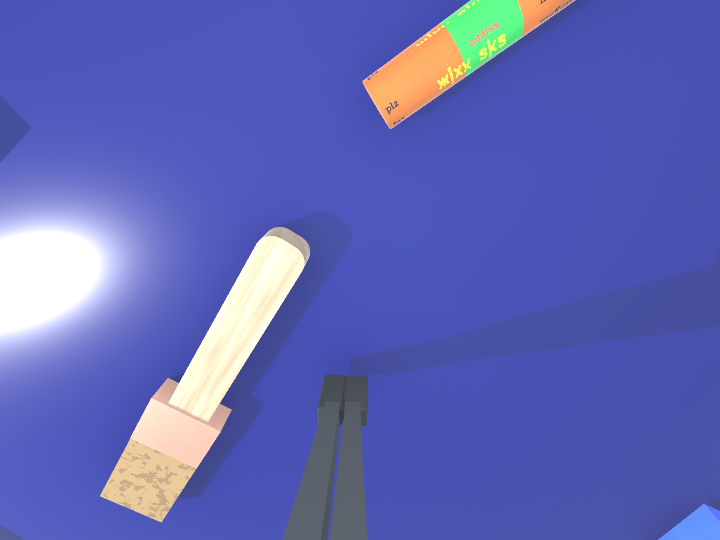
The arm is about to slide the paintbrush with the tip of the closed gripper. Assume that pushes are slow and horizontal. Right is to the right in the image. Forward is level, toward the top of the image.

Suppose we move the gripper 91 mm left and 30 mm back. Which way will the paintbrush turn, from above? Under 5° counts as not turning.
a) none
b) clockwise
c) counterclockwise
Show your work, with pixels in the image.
The push goes from [346, 382] to [144, 431].
In the image, it goes mostly left.
The center of mass is at [194, 403].
The push's line passes below the center of mass.
Pushing left, below the center of mass, turns it clockwise.
Answer: b
